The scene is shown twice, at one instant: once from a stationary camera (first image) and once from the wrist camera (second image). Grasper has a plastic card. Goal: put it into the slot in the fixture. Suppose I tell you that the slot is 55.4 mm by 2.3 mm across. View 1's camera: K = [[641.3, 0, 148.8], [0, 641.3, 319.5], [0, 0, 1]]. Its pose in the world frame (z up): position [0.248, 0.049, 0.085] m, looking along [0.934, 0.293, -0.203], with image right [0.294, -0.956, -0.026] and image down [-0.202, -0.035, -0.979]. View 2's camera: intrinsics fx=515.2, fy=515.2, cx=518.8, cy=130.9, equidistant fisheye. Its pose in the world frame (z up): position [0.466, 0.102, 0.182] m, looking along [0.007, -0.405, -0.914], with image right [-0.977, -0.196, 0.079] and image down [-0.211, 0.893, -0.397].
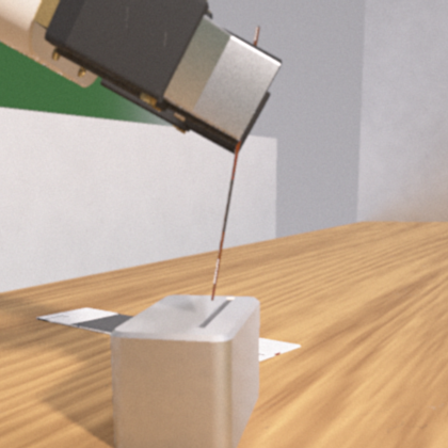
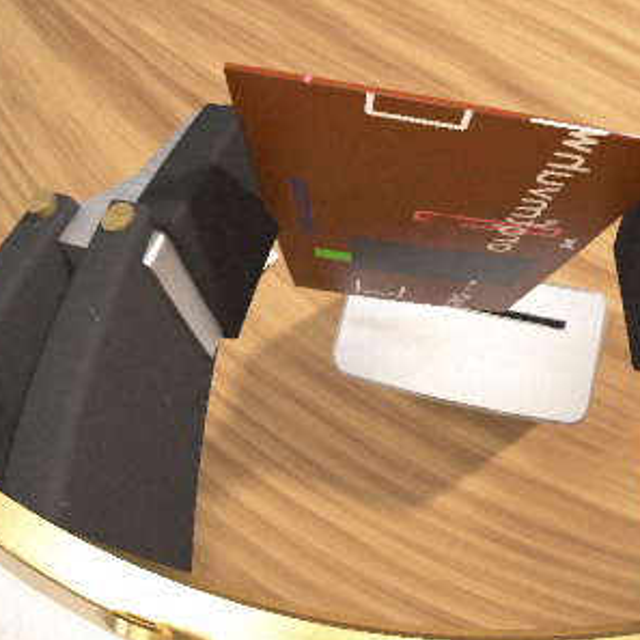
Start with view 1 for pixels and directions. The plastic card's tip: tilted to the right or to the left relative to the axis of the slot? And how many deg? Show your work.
Tip at [216, 273]
50 mm back along its center line: [238, 140]
If it were straight, that would be at [215, 137]
The difference has a component of 22.8 px to the right
At about 2.83 px/mm, that's 22.8 / 2.83 = 8.1 mm
Its upper end leans asin(8.1 / 50) = 9° that way, so its tip points to the left
Answer: left, 9°
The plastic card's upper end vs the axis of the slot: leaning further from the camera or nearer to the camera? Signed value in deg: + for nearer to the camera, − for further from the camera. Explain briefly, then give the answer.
If it were straight, the plastic card would be seen about 82° from end-on
It's seen about 70° from end-on
Its upper end leans 82 - 70 = 12° nearer to the camera, so its tip points further from the camera
Answer: 12
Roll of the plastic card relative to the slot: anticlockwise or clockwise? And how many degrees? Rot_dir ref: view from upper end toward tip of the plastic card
anticlockwise, 9°
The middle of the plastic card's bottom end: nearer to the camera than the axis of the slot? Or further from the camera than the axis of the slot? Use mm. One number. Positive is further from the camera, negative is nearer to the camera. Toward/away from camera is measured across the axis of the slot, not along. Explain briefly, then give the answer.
Tip at [216, 273], slot at [216, 311]
Gap along the axis ≈ 11.3 mm
Pushed straight in, it lands at [216, 303]
Its miss has a component of 8.0 px further from the camera
Scale that way ≈ 0.5 px/mm
Offset = 8.0 / 0.5 = 16.0 mm
Answer: 16.0
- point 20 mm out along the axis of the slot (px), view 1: [216, 255]
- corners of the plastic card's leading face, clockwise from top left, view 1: [218, 252], [220, 252], [213, 299], [211, 299]
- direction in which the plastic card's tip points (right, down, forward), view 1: [-0.11, 0.90, 0.42]
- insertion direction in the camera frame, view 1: [0.03, 0.98, 0.20]
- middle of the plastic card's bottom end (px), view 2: [400, 300]
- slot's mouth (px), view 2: [465, 305]
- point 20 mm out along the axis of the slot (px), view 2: [463, 299]
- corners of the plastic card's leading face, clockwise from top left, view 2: [300, 283], [499, 308], [499, 312], [300, 287]
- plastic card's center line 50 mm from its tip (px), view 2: [426, 230]
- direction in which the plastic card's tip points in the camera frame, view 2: [-0.29, 0.52, 0.80]
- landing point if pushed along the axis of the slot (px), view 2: [406, 303]
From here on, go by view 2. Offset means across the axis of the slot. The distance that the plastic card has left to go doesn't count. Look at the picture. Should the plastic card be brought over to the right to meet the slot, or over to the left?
right
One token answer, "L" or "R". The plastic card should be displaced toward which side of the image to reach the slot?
R
